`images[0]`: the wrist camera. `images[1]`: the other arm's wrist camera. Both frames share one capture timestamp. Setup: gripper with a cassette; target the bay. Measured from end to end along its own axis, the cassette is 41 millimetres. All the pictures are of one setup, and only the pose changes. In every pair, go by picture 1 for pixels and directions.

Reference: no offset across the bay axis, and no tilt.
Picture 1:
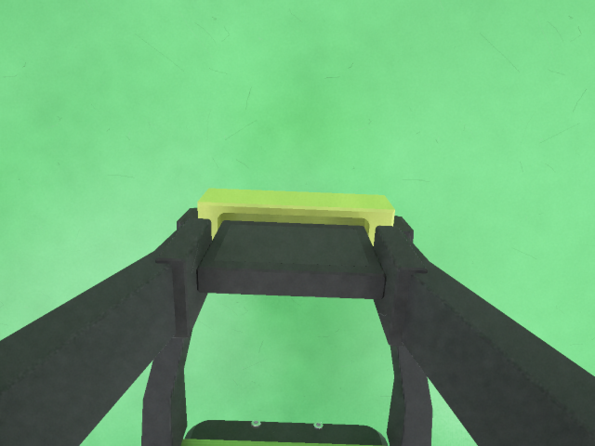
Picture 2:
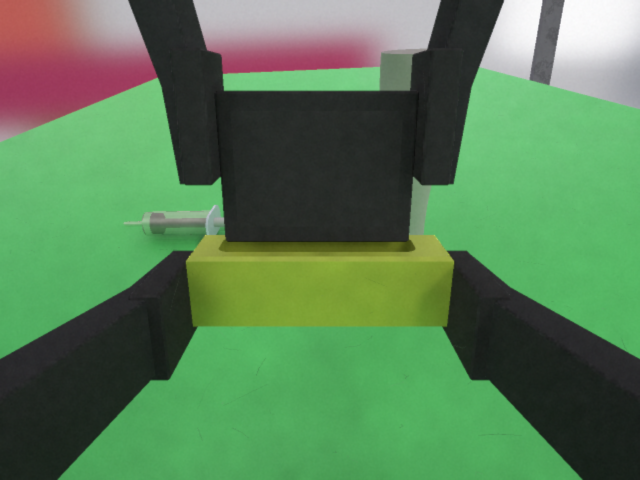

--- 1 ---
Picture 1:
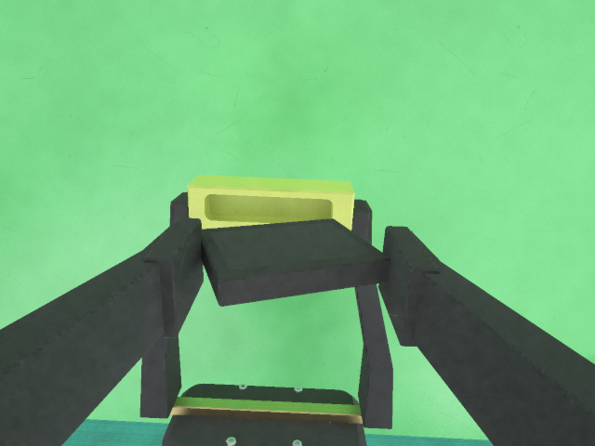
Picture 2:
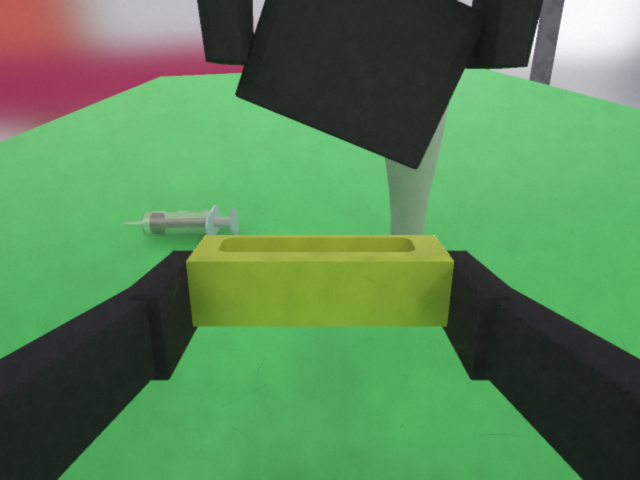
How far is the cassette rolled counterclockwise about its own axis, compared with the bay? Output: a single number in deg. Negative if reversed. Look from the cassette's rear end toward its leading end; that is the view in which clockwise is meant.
0
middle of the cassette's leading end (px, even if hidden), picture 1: [269, 233]
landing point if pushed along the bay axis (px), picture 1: [275, 208]
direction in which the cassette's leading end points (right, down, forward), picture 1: [-0.35, -0.31, 0.88]
